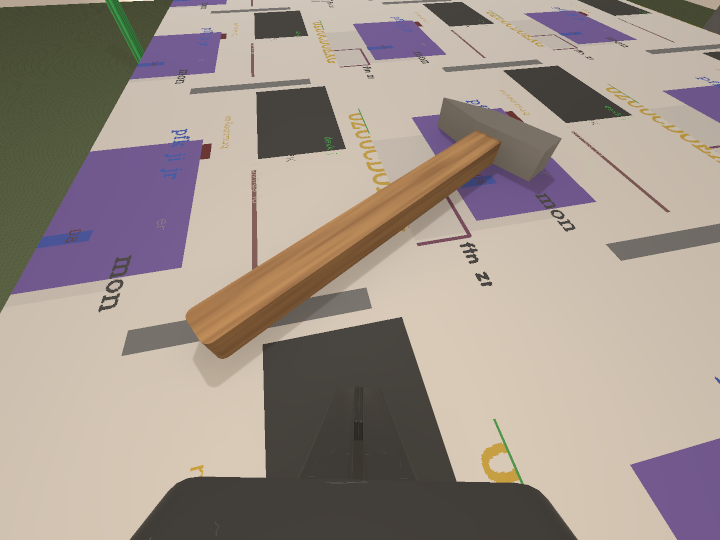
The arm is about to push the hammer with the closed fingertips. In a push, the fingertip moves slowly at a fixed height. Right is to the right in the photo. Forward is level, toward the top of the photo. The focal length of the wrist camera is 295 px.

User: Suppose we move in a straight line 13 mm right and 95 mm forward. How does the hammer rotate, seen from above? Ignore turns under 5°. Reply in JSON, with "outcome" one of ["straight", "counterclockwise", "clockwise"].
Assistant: {"outcome": "clockwise"}

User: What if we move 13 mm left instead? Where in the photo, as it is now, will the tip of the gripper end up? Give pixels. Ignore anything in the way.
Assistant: (323, 394)
